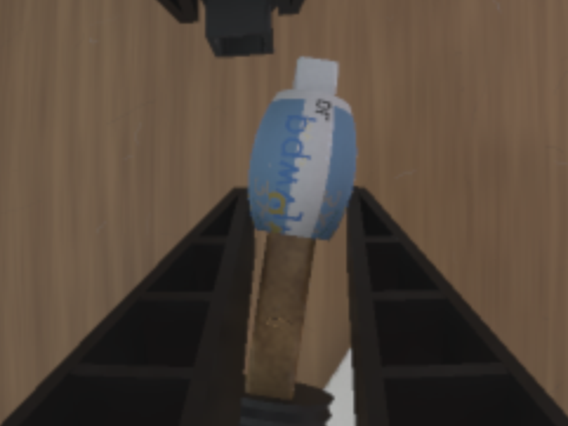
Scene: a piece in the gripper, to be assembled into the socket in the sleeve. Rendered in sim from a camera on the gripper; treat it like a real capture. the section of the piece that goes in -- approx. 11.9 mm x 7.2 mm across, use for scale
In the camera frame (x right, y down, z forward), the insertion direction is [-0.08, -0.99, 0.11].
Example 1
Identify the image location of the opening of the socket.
(241, 45)

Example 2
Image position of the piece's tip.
(318, 66)

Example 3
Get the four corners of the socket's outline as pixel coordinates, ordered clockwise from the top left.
(213, 38), (262, 34), (267, 52), (222, 56)

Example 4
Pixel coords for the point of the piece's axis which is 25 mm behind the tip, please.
(297, 204)

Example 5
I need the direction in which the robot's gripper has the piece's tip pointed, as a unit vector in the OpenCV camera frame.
[0.14, -0.98, 0.11]

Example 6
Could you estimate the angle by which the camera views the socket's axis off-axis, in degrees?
75

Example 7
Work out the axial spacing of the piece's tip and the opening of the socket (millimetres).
3

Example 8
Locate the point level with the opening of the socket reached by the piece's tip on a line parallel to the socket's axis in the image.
(317, 49)

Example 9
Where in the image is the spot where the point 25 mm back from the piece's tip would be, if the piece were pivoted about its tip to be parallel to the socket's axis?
(329, 205)

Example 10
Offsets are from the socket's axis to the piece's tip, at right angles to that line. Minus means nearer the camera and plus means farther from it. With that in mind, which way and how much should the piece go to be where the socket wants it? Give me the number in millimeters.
-6 mm

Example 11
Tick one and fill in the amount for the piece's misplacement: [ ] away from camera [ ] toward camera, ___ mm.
Away from camera, 6 mm

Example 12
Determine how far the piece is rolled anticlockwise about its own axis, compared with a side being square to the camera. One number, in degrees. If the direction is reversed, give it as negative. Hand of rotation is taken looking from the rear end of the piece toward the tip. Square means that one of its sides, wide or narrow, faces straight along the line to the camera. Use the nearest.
2

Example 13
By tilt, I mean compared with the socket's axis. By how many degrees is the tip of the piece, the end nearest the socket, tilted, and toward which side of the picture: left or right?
13° to the right

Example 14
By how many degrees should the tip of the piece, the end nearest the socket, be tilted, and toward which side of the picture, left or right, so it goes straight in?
13° to the left

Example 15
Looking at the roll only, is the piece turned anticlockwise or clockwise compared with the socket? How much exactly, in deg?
0°
